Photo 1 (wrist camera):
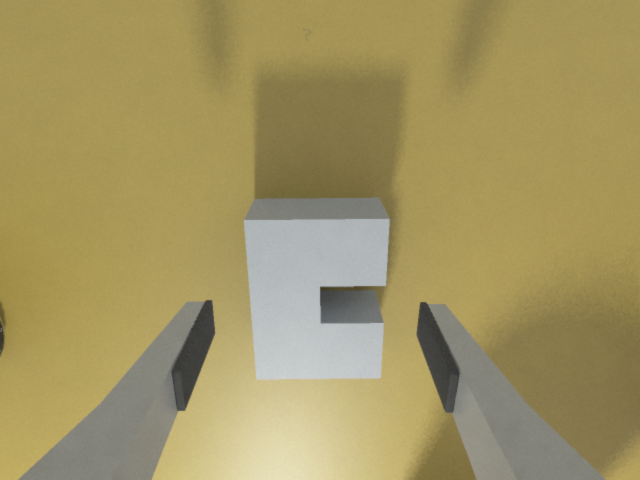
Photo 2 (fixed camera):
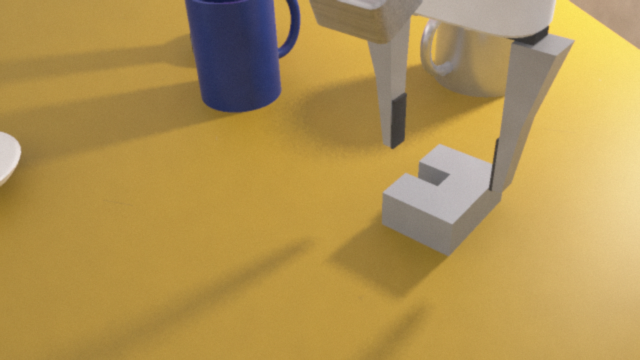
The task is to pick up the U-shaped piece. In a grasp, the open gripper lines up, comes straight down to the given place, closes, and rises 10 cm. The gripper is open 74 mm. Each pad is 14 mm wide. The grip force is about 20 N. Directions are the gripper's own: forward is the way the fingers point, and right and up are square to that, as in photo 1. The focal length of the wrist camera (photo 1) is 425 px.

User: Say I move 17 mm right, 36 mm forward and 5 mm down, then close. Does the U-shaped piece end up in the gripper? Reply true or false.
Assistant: false

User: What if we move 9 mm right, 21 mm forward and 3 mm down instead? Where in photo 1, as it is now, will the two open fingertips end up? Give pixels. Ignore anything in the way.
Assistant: (247, 296) and (427, 297)

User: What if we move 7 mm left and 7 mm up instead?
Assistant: (191, 298) and (399, 300)

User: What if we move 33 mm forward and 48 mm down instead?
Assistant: (237, 365) and (392, 367)
